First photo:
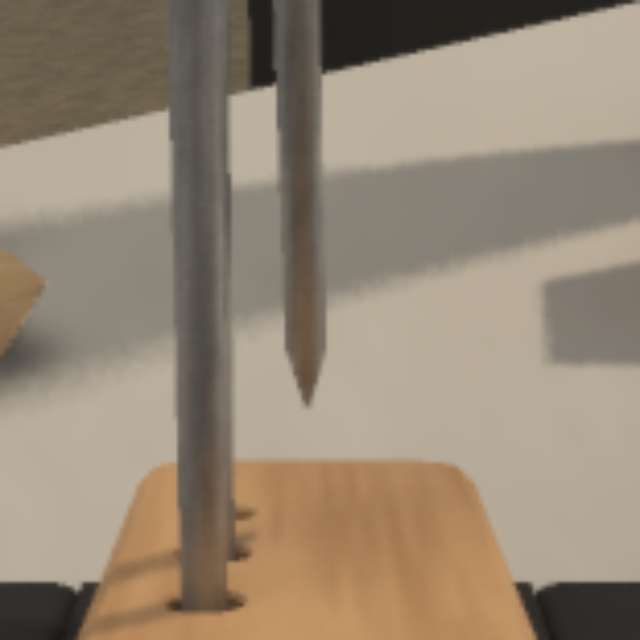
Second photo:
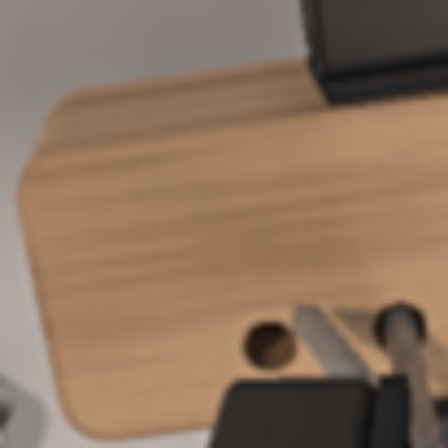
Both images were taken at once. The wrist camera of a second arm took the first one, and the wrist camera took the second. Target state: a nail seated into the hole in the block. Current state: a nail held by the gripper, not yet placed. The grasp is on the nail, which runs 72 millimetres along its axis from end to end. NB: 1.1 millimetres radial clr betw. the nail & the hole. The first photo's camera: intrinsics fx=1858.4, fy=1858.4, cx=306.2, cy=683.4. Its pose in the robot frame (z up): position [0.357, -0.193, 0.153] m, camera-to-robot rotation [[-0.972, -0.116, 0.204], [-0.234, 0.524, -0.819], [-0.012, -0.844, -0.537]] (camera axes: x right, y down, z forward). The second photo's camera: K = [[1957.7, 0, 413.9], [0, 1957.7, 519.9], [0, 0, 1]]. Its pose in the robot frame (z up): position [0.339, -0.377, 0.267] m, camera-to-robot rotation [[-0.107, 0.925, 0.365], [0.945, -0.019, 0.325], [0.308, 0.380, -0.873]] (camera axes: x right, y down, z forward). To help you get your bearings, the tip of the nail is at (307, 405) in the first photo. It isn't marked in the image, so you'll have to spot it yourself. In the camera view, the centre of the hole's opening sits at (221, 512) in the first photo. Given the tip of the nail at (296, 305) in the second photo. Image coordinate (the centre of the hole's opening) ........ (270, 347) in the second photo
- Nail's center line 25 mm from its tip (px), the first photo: (298, 87)
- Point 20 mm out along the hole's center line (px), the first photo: (217, 269)
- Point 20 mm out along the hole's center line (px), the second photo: (270, 420)
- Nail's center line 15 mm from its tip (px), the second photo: (336, 356)
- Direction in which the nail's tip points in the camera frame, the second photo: [-0.29, -0.40, 0.87]
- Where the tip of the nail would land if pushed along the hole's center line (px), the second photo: (294, 275)
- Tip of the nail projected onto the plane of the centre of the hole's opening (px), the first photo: (307, 523)

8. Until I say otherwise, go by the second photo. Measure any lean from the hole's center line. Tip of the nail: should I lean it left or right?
Right.

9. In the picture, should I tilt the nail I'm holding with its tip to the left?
No

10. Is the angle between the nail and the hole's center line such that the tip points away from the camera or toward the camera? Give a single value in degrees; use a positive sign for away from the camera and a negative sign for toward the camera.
0

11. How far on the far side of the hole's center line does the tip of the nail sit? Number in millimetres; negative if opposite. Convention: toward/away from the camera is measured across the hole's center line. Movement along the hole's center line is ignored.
-7.6

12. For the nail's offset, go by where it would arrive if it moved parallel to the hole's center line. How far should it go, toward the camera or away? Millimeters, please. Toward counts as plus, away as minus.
-7.6 mm
